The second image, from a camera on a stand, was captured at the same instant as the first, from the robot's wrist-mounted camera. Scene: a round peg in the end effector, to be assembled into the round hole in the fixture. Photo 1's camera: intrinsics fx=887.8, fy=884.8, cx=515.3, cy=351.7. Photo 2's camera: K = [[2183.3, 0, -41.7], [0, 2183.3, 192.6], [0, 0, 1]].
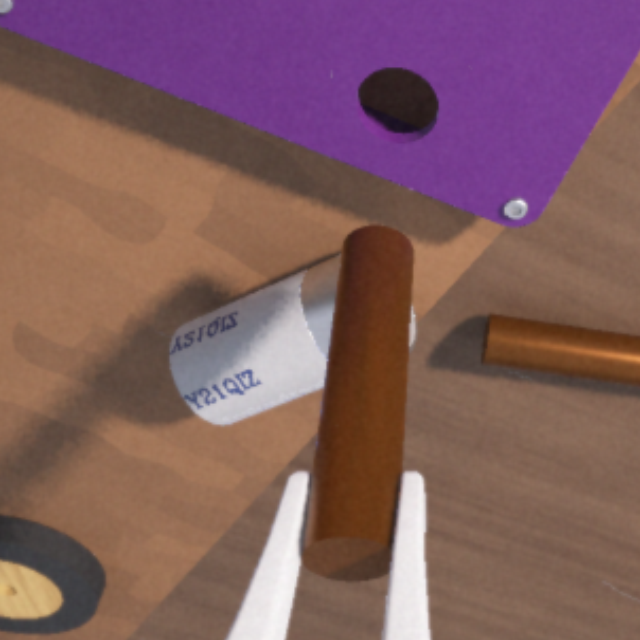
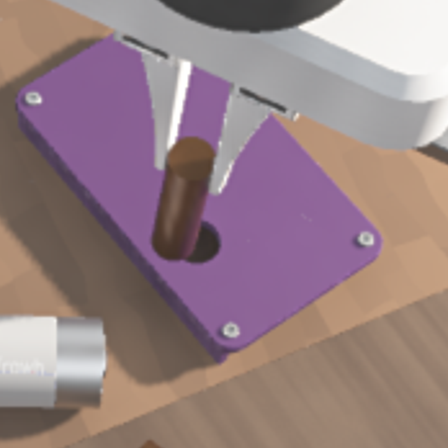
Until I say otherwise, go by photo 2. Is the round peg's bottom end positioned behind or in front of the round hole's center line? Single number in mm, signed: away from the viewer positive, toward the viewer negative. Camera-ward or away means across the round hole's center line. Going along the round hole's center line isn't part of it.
-14
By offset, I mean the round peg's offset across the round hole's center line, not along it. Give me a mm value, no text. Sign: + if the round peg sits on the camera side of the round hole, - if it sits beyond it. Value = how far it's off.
14
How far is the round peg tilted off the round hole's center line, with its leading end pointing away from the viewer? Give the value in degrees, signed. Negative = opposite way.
6.7
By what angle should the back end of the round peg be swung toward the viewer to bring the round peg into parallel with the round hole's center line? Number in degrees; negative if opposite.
-6.7
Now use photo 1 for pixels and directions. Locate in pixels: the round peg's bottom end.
(378, 252)
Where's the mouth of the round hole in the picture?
(397, 106)
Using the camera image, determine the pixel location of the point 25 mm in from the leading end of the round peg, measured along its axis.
(368, 362)
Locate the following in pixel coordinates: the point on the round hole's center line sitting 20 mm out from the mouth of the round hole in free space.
(385, 165)
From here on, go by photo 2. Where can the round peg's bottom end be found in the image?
(173, 240)
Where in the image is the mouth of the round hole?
(195, 241)
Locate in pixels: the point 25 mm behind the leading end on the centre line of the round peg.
(180, 207)
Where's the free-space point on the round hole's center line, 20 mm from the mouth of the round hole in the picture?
(203, 208)
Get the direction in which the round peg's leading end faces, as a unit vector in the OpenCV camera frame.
[0.01, 0.38, 0.93]
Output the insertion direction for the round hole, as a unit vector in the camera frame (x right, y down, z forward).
[-0.01, 0.48, 0.87]
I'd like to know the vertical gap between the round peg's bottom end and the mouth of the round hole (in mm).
23
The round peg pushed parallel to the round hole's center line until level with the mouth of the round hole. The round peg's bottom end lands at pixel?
(164, 278)
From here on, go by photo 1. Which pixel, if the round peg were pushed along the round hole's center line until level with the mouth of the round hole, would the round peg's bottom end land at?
(391, 179)
